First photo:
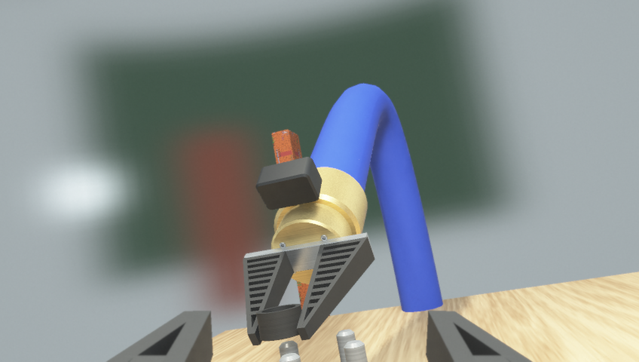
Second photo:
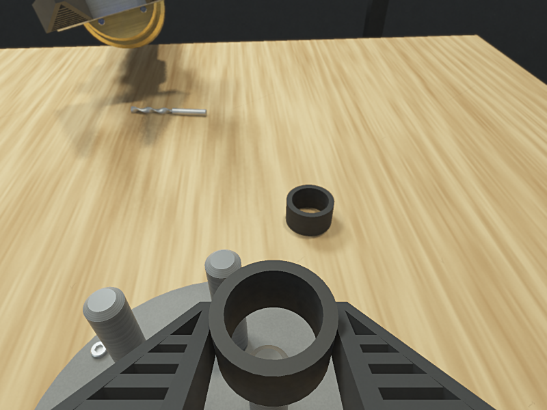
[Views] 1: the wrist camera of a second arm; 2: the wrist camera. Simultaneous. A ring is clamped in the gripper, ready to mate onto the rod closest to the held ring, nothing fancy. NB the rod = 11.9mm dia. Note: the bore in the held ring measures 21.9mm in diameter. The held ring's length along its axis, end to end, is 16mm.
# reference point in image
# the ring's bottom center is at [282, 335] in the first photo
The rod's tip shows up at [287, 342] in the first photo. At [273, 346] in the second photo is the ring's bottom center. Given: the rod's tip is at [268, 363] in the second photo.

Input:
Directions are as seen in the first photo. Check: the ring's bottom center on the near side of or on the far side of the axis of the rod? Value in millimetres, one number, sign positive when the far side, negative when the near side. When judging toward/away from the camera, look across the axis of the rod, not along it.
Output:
-1.4
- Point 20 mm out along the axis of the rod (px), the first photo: [282, 310]
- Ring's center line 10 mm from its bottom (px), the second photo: [273, 325]
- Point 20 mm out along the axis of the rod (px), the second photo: [267, 323]
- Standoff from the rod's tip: 5.1 mm
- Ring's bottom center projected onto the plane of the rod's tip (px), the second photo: [273, 355]
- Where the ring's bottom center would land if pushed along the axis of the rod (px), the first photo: [284, 343]
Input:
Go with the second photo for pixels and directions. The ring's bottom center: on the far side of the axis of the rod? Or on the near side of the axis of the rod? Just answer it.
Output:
Far side
